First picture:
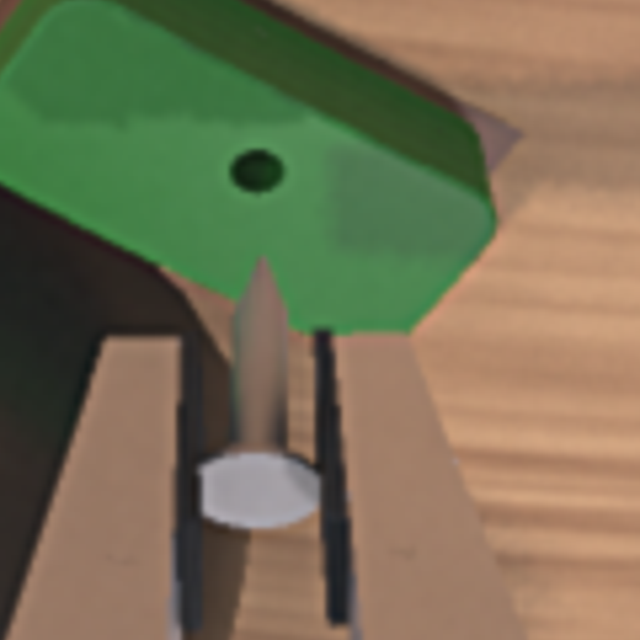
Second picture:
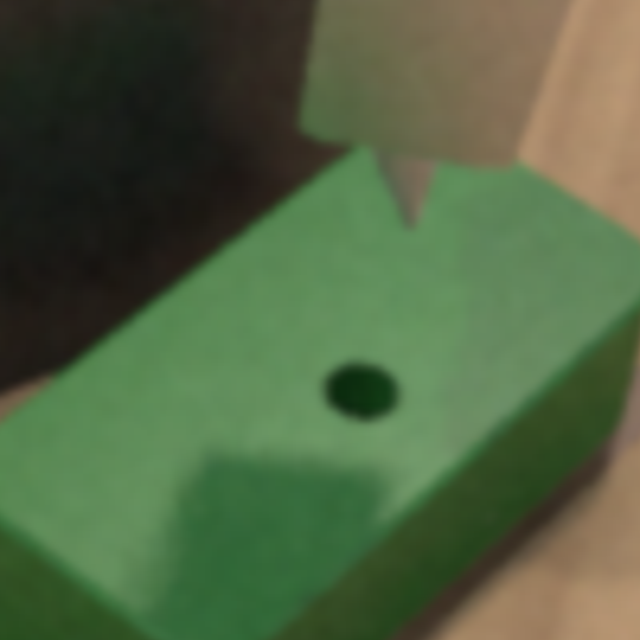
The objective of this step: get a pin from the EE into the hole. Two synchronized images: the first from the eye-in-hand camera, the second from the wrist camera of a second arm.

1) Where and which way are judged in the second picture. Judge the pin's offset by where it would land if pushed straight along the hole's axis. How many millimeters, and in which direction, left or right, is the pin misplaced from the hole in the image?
1.5 mm, right
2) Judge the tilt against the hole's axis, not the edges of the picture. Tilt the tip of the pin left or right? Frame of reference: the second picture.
Left
